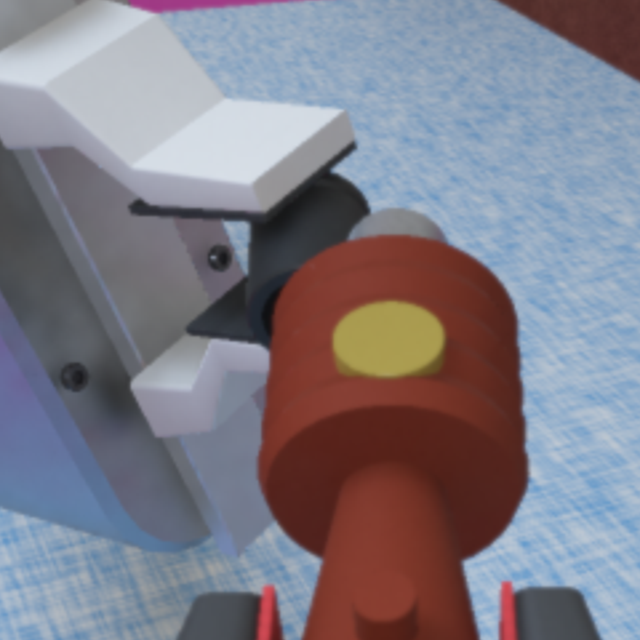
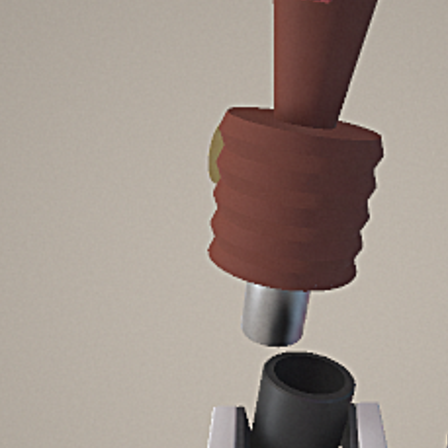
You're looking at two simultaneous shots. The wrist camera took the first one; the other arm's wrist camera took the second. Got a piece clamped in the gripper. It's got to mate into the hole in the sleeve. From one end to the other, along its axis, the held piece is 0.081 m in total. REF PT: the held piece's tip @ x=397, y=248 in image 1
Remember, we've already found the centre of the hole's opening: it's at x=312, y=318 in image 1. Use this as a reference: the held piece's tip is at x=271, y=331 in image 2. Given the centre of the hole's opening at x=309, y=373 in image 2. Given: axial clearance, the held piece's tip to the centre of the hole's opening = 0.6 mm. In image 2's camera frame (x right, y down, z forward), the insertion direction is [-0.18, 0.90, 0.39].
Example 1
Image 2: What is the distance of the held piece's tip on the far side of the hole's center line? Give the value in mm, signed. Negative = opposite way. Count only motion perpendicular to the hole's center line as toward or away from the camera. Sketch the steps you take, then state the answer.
Image 2: leading end at x=271, y=331, hole at x=309, y=373
Image 1: leading end at x=397, y=248, hole at x=312, y=318
Let g be the gap along the axis, d the offset away from image 2's camera, and s the offset to the right in image 2
s ≈ -9.4 mm
In image 2 it looks 7.2 mm out along the axis: 0.87 g + 0.5 d + 0.03 s = 7.2
In image 1 it looks 11.4 mm across the axis (right is positive): 0.97 d + 0.23 s = 11.4
Solving: g = 0.6 mm, d = 14.0 mm
Final answer: 14.0

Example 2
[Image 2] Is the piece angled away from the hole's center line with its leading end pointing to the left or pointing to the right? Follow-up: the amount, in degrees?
Right, 1°

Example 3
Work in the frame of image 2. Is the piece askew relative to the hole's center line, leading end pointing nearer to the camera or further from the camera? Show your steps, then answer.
If it were straight, the piece would be seen about 64° from end-on
It's seen about 60° from end-on
Its rear end leans 64 - 60 = 4° nearer to the camera, so its leading end points further from the camera
Final answer: Further

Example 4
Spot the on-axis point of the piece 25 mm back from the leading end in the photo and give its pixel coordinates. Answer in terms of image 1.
x=395, y=377

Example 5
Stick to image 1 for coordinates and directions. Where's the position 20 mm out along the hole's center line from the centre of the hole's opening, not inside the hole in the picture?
x=314, y=419

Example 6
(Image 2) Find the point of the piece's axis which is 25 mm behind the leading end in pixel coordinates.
x=288, y=222

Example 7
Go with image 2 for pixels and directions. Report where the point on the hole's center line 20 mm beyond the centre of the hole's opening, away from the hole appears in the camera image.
x=331, y=278

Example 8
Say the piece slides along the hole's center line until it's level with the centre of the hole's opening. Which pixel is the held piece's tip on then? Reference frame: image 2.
x=271, y=333

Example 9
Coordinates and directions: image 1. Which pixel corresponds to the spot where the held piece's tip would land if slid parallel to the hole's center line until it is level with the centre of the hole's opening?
x=397, y=246
